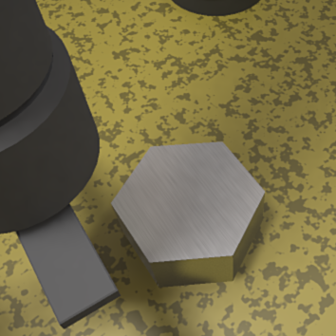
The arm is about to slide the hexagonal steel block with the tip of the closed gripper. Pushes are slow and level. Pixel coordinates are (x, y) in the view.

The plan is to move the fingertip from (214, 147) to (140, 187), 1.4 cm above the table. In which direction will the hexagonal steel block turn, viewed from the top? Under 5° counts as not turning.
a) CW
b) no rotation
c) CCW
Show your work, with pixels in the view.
In the view, it goes mostly left.
The center of mass is at (191, 213).
The push's line passes above the center of mass.
Pushing left, above the center of mass, turns it counterclockwise.
Answer: c
